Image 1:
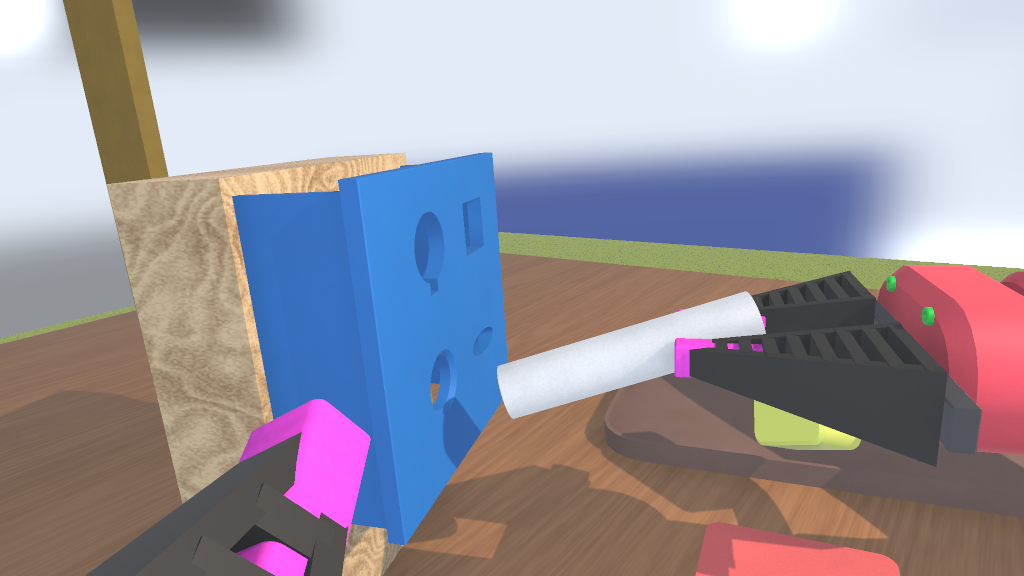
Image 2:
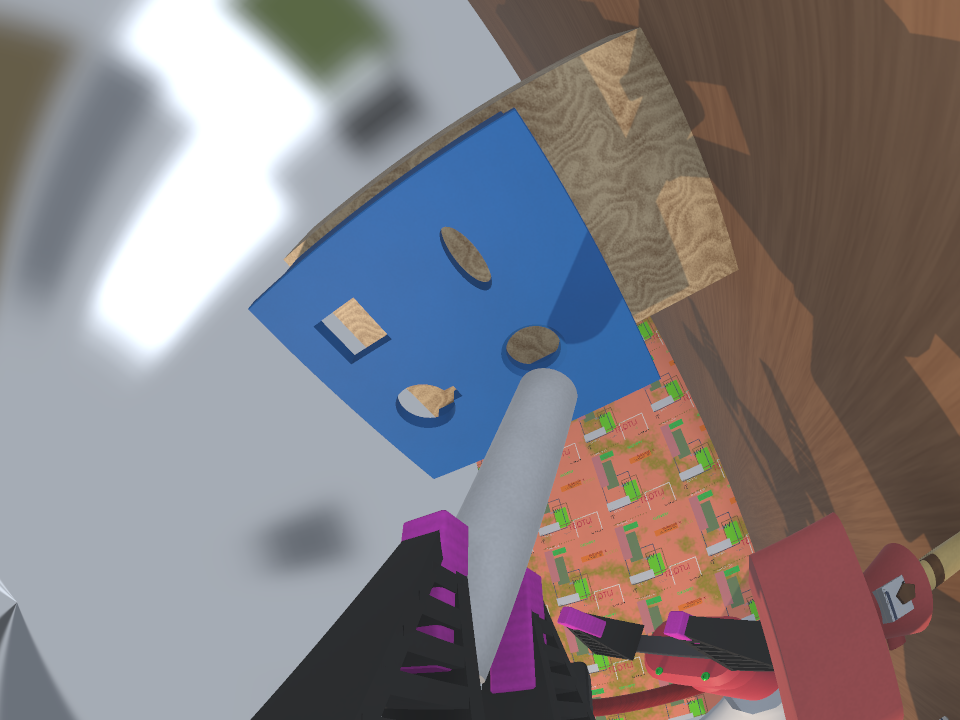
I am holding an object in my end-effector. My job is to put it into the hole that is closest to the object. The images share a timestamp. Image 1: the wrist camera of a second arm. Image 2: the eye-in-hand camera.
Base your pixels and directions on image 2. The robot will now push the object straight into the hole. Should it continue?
Not yet. Swing the object's rear end 19° right and 7° farther from the camera, pivoting on its tip. Move the object 2 mm left and 1 mm farther from the camera. Then push it straight in.

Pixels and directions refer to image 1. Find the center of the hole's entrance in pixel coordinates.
(444, 382)

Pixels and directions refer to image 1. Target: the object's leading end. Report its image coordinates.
(506, 392)

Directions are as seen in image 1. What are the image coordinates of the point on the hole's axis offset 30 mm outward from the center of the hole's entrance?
(525, 387)

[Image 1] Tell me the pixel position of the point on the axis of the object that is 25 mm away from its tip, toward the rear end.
(575, 371)

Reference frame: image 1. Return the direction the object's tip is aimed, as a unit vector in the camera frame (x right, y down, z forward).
[-0.94, 0.30, 0.13]

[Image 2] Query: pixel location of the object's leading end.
(547, 393)

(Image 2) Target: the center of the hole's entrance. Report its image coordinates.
(534, 352)

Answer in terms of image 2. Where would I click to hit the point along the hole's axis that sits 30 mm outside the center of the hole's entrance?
(544, 411)

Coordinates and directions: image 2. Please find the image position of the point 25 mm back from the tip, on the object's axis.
(527, 448)

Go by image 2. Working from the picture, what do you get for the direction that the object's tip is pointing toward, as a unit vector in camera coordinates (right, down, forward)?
[0.34, -0.54, 0.77]

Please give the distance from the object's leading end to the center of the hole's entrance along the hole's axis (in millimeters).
23

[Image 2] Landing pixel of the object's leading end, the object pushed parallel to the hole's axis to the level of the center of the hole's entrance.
(539, 349)

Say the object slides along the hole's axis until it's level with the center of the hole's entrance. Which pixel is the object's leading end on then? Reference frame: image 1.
(444, 388)
